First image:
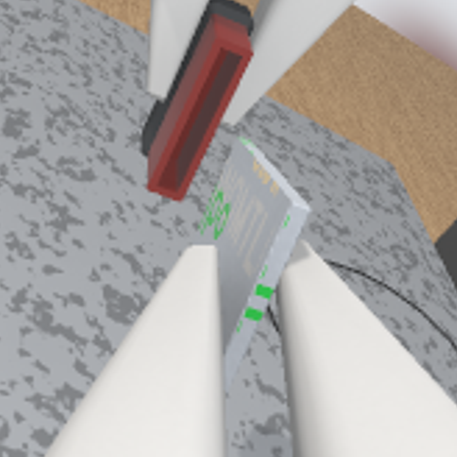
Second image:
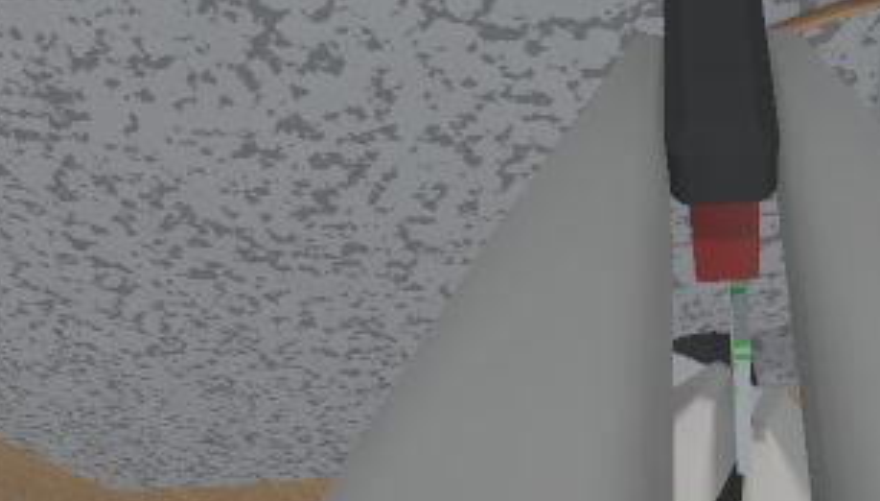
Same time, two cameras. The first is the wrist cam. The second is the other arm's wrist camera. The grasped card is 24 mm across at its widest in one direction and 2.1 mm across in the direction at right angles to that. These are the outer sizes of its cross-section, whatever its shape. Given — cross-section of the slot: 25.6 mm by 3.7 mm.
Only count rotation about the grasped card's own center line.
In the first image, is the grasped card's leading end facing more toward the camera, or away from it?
away

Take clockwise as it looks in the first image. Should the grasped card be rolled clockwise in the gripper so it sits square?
no

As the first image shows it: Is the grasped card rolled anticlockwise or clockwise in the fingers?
clockwise
